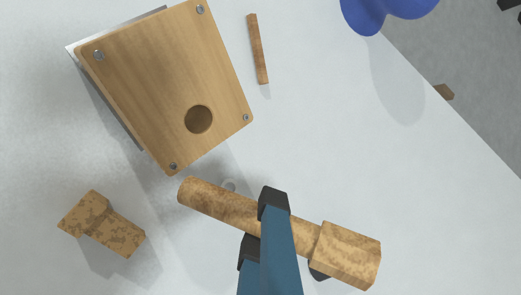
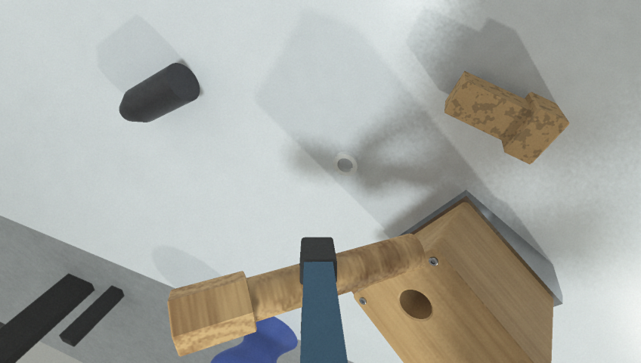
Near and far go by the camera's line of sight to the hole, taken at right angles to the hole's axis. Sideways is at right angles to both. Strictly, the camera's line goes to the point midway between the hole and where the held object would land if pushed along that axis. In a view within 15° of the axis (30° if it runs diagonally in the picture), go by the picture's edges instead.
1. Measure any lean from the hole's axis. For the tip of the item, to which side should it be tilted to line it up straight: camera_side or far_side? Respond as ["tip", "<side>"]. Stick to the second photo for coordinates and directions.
["tip", "far_side"]
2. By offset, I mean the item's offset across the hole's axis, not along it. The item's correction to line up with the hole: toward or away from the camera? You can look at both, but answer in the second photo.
Away
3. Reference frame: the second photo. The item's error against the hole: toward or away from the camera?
Toward
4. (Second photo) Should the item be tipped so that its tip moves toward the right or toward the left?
Its tip should move toward the left.
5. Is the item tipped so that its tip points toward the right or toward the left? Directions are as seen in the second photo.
Its tip points toward the right.
